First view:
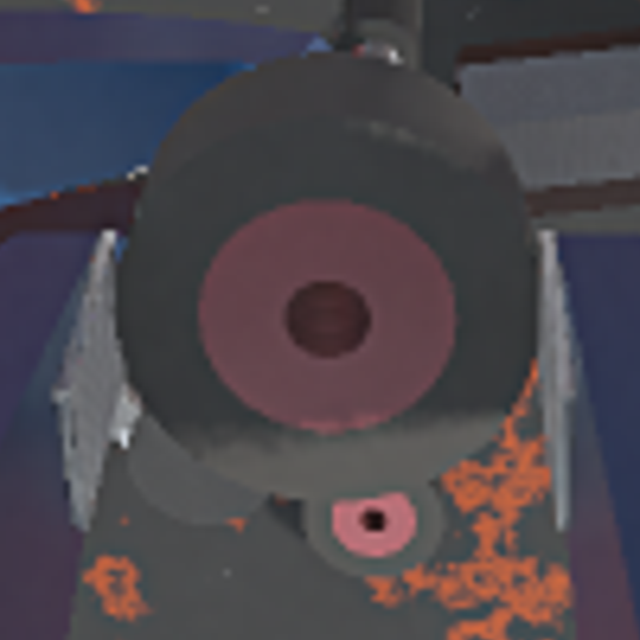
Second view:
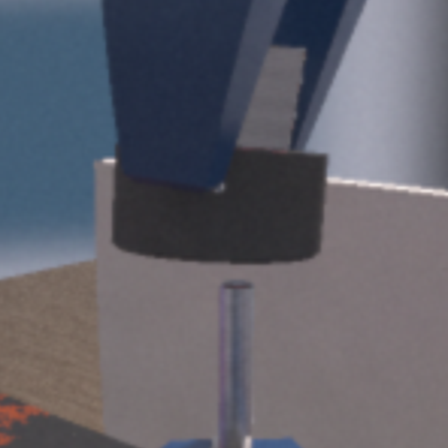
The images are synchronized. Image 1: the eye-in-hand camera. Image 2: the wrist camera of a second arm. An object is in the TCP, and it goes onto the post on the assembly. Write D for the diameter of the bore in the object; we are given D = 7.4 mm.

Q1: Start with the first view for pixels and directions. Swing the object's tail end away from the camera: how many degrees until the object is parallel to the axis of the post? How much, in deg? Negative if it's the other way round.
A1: -2
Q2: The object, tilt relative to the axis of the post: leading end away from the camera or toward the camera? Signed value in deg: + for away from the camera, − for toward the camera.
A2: -2
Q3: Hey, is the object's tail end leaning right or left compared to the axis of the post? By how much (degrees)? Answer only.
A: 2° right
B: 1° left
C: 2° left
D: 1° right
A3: A
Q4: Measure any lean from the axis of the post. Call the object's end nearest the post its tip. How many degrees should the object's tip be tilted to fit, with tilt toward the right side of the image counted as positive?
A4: 2°
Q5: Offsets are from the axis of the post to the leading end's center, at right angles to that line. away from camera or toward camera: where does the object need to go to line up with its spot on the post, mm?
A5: away from camera, 3.3 mm
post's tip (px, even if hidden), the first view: (353, 245)
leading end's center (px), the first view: (333, 234)
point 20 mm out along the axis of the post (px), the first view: (343, 332)
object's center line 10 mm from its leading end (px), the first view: (330, 280)
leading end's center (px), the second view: (215, 248)
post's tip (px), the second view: (237, 282)
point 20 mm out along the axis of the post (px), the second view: (240, 170)
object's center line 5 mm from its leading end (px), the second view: (217, 219)
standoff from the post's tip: 6.2 mm
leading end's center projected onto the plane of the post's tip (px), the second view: (215, 282)
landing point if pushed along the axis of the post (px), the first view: (336, 210)
